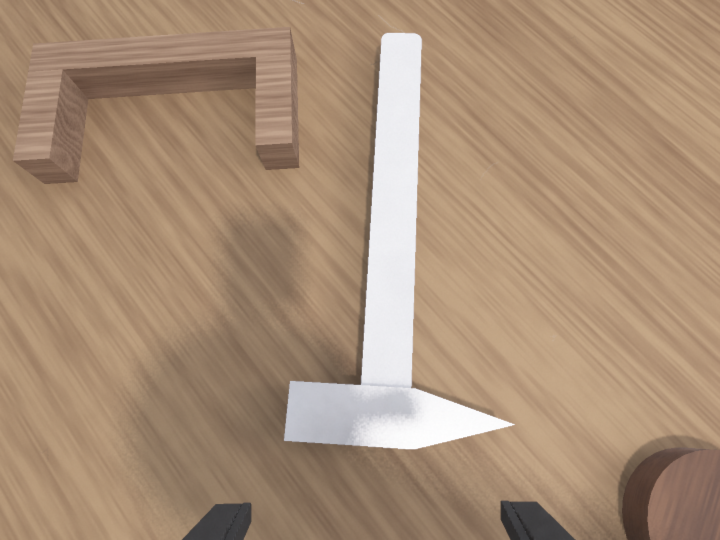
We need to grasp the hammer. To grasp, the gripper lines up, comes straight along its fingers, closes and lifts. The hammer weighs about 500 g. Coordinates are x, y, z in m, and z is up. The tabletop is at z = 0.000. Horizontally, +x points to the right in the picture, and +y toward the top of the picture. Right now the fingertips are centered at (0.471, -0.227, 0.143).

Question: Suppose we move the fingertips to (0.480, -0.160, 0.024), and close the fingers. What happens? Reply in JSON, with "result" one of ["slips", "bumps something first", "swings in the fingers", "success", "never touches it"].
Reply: {"result": "never touches it"}

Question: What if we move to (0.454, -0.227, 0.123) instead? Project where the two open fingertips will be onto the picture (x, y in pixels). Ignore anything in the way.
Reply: (205, 498) and (414, 496)

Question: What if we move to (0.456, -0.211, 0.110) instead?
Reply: (231, 431) and (415, 429)
